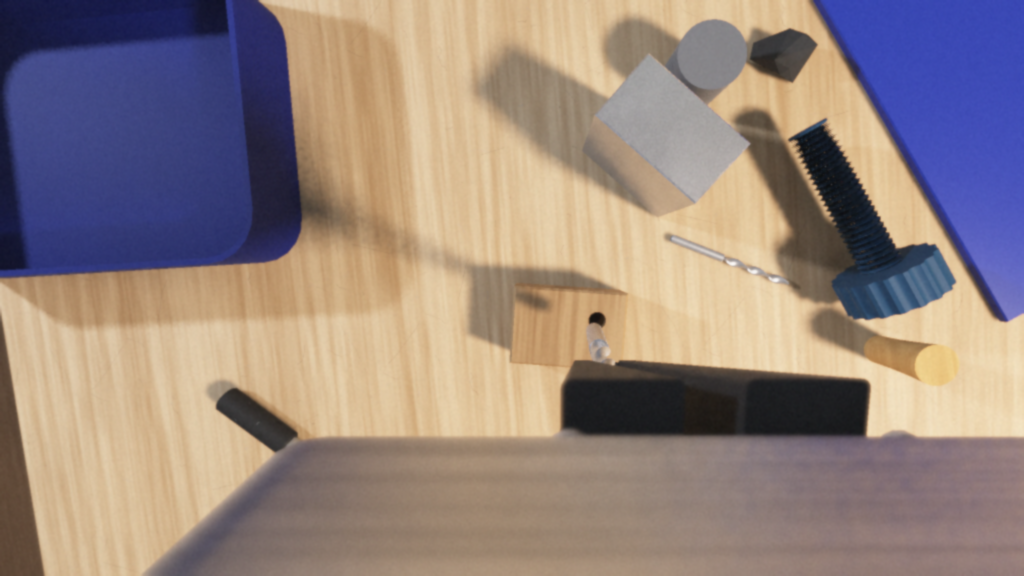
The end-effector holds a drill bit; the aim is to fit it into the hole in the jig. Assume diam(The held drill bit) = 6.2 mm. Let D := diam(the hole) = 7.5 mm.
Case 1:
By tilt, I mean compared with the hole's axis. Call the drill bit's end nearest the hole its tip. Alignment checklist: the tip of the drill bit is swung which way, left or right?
right
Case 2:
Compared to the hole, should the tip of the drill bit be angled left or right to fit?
Left.
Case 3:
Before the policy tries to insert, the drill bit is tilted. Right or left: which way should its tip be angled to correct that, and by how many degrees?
Left, 3 degrees
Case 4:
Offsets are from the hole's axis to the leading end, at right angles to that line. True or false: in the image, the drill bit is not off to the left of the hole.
False
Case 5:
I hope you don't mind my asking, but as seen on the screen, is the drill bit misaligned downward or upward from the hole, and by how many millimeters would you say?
Downward, 1.3 mm
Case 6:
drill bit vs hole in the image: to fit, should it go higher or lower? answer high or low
high
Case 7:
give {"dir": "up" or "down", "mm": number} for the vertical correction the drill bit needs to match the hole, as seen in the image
{"dir": "up", "mm": 1.3}
